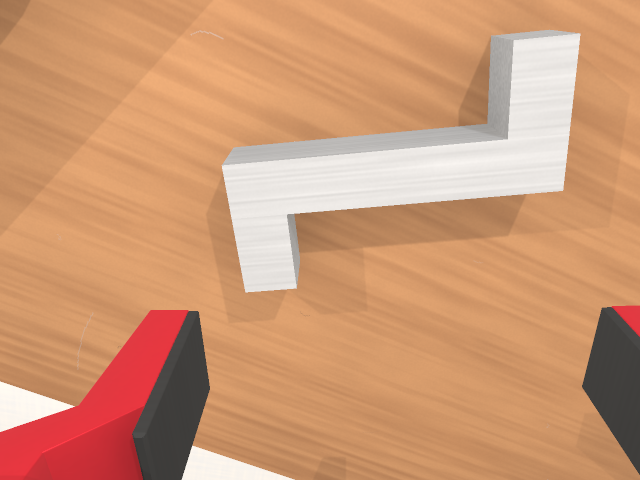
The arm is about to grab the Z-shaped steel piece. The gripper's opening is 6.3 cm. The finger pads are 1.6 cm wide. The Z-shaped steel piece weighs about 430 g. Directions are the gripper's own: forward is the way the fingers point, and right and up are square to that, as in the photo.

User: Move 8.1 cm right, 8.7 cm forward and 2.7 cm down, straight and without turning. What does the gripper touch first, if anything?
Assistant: Nothing
